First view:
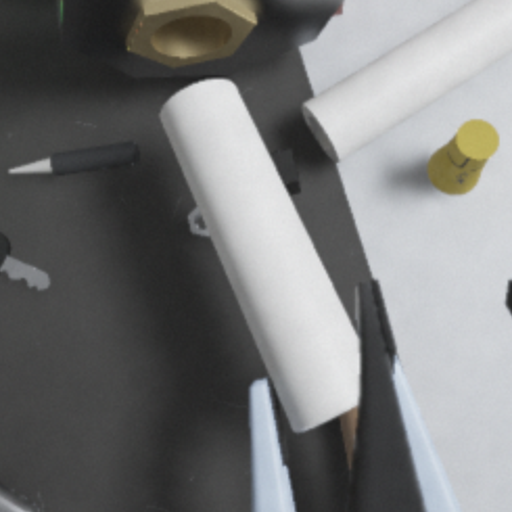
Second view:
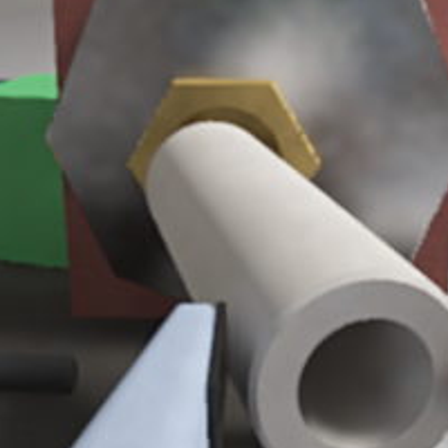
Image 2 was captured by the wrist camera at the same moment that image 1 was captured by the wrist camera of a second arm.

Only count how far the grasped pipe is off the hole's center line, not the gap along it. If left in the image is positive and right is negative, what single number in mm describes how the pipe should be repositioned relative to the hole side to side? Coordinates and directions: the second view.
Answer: -2 mm

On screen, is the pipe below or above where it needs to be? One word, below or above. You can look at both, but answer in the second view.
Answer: above

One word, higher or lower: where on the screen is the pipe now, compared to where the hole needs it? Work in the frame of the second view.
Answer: higher

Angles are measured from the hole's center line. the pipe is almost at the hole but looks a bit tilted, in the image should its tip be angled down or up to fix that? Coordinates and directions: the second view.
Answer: its tip should be angled up.

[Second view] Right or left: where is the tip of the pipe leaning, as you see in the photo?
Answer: left

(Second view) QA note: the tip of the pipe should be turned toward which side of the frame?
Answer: Right

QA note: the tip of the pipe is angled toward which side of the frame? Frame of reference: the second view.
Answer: Left
